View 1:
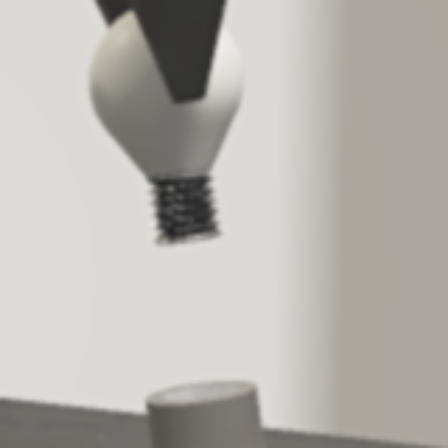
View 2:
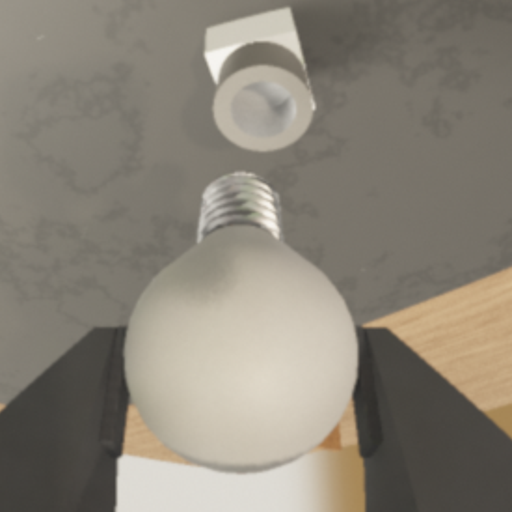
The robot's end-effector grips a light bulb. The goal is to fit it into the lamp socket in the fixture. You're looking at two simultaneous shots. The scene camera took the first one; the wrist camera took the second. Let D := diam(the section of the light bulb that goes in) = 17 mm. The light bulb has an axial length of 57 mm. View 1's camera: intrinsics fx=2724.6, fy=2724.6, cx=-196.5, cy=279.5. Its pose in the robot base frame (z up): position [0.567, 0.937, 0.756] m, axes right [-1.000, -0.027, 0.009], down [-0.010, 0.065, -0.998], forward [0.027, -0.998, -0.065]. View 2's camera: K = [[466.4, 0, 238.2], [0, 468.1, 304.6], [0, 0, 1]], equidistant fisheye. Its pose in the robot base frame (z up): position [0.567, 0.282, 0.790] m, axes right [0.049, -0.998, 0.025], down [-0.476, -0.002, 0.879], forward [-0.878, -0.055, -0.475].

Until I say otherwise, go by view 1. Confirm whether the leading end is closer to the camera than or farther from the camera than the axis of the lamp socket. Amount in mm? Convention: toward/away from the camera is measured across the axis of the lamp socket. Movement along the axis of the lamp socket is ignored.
closer, 5.2 mm
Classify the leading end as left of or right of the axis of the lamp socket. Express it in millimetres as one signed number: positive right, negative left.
2.1
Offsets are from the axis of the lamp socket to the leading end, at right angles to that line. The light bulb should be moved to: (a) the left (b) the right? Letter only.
a
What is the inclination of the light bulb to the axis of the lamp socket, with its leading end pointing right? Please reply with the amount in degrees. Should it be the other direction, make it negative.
0
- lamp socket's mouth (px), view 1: (200, 392)
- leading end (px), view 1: (188, 239)
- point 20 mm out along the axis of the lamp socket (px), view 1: (189, 312)
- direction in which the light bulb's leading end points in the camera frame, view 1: [0.16, 0.98, 0.09]
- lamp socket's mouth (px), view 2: (263, 110)
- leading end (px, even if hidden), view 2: (240, 201)
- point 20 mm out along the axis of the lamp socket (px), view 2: (264, 149)
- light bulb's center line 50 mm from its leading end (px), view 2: (241, 421)
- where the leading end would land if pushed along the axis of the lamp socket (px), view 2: (243, 114)
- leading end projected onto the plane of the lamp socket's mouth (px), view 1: (209, 395)
